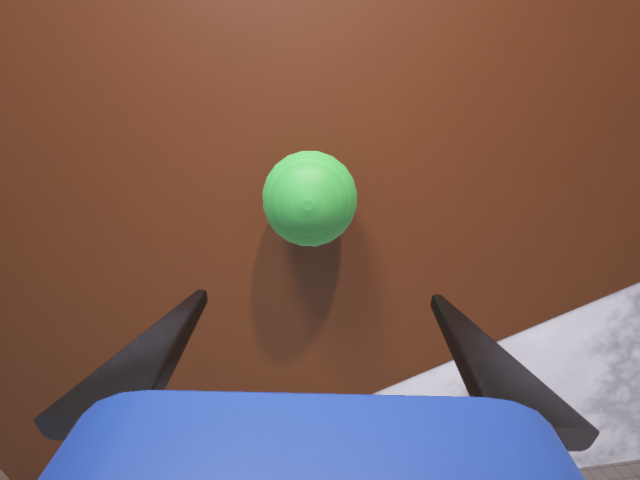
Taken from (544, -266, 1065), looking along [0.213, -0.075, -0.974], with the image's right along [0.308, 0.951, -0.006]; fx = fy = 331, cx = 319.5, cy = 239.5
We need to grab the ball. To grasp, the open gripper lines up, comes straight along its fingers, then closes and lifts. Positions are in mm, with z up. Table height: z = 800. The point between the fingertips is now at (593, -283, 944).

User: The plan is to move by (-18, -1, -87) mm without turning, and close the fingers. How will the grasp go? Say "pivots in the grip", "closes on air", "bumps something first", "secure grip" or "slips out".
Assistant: slips out
